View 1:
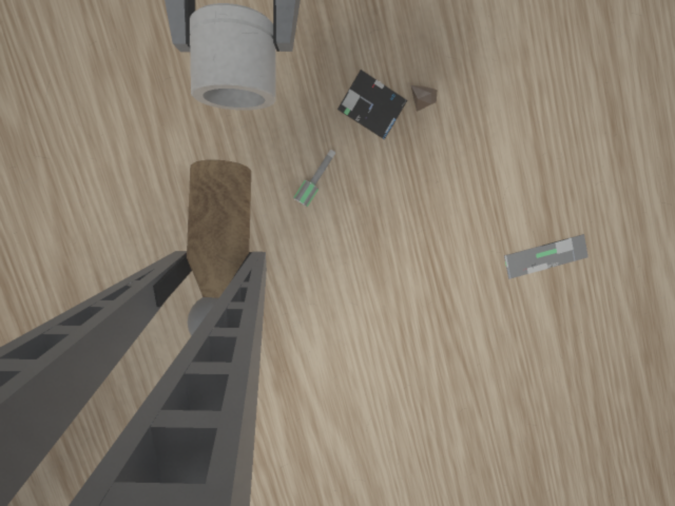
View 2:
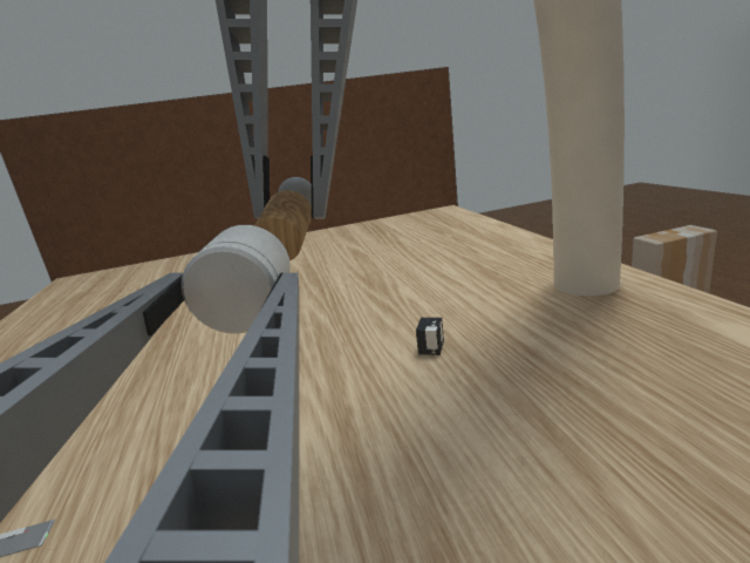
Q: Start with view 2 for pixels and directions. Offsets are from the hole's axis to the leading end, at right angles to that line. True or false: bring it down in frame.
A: True

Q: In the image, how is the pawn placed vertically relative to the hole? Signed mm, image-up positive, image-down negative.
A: +1.0 mm

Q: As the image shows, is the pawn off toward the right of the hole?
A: Yes

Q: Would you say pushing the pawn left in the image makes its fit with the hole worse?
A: No

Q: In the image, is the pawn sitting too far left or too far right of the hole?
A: Right

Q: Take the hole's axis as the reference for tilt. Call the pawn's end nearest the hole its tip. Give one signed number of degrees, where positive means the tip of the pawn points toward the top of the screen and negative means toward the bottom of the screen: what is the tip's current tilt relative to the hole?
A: -8

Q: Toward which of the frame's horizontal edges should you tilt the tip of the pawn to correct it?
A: Toward the top edge
